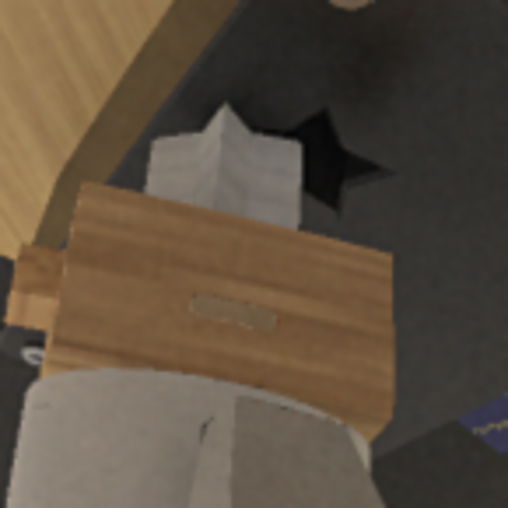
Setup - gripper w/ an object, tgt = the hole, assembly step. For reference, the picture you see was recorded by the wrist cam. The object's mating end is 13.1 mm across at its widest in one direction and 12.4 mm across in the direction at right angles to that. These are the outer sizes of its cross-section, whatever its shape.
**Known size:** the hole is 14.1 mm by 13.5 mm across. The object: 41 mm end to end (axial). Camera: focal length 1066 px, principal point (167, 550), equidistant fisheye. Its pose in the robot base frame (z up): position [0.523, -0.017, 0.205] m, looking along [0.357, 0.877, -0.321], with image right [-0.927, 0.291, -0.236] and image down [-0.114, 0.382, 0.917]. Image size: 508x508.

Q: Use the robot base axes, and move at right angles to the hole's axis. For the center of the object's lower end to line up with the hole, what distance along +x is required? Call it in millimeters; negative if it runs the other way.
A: -6

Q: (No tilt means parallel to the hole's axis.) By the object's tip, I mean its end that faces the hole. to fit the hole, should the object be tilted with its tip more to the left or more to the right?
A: right

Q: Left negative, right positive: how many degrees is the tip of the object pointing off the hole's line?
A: -7.6°

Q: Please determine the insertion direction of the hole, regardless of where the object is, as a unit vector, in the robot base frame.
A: [0.00, 0.00, -1.00]

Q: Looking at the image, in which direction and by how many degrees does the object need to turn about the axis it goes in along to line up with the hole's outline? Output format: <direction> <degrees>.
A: clockwise 11.9

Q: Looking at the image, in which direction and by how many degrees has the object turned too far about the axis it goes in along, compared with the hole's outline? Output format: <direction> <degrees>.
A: counterclockwise 11.9

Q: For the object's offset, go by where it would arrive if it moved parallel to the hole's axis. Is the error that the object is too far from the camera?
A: No

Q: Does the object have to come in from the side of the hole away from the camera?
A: No

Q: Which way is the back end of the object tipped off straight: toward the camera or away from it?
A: The back end is tipped toward the camera.

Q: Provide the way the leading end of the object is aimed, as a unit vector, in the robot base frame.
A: [0.14, 0.00, -0.99]

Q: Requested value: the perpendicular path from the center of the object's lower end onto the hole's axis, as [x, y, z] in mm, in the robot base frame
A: [-6.1, 3.4, 0.0]
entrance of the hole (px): (305, 165)
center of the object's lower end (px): (228, 155)
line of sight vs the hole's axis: 49.4 degrees
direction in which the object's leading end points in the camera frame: [0.10, -0.92, 0.37]
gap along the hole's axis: 2 mm
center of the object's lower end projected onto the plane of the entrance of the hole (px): (232, 140)
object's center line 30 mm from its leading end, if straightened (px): (145, 449)
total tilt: 8.2 degrees
